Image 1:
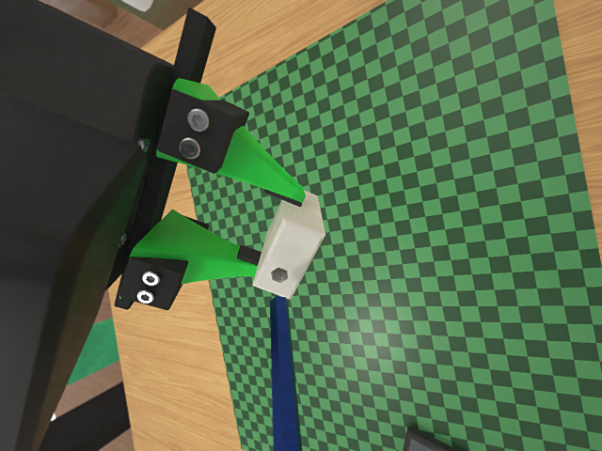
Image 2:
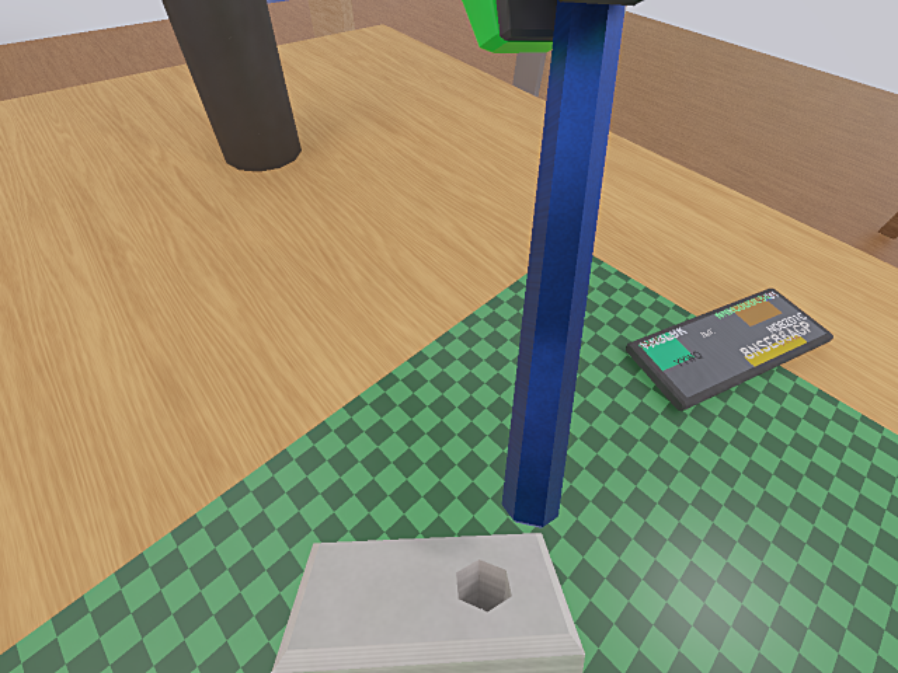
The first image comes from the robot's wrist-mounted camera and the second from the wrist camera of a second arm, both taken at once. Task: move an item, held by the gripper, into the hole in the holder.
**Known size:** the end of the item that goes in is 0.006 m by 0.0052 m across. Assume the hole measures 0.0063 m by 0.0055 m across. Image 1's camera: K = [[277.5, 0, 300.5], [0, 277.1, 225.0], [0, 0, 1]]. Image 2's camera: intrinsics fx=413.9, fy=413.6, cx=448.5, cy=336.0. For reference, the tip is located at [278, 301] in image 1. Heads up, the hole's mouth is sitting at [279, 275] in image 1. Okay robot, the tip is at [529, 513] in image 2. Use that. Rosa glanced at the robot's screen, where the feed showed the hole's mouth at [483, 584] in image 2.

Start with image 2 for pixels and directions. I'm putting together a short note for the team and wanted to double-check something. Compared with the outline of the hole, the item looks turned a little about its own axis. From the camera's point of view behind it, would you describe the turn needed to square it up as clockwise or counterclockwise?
Clockwise

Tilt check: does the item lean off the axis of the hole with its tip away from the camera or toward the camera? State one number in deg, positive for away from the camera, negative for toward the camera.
-11

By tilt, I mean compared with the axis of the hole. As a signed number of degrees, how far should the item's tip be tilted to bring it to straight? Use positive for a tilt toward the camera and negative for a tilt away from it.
-11°

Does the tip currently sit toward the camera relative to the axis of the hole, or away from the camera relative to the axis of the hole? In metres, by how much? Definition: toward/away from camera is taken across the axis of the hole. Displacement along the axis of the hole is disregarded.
0.0035 m away

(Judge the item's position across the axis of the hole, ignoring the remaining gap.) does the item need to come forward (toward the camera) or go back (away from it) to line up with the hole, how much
forward, 3.5 mm

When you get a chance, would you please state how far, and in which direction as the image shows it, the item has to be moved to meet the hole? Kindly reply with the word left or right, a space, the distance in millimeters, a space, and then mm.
left 4.4 mm

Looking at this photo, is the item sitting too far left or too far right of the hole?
It's sitting too far right.
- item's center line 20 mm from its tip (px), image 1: [282, 357]
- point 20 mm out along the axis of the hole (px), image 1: [274, 315]
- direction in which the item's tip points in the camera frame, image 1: [-0.11, -0.52, 0.85]
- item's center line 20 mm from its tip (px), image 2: [551, 327]
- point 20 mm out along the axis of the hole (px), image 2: [488, 413]
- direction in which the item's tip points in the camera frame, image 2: [-0.09, 0.99, 0.14]
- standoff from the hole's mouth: 0.0067 m
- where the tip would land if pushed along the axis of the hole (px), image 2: [525, 562]
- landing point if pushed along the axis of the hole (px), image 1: [280, 289]
